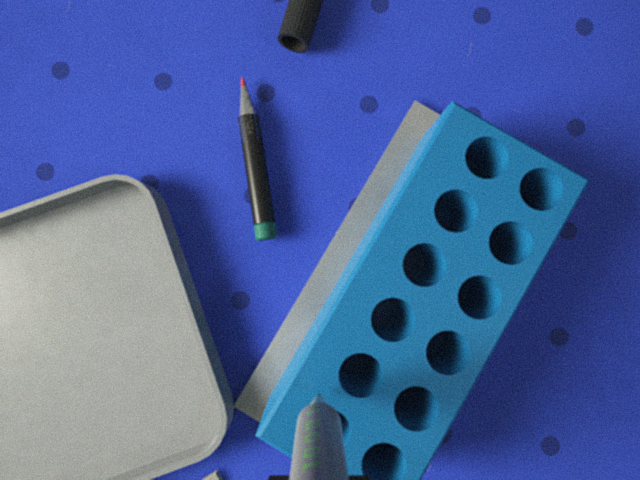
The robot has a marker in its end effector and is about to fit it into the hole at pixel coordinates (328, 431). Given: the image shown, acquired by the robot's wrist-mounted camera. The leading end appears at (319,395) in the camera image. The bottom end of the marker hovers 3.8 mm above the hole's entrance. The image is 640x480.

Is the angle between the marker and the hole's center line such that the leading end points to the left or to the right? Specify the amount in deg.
0 degrees

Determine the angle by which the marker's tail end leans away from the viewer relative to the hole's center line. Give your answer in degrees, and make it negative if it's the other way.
0

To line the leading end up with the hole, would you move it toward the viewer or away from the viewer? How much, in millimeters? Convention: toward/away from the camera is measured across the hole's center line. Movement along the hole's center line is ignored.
Away, 15.4 mm

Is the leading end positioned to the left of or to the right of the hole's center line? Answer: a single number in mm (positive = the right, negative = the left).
-3.1

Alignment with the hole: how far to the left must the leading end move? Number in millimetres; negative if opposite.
-3.1
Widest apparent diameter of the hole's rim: 46 px
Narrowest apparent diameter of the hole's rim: 45 px
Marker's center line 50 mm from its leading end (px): (319,465)
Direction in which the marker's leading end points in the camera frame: [0.00, 0.05, 1.00]
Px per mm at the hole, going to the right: 2.6
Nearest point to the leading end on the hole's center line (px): (328,436)
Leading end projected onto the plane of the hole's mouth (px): (319,391)
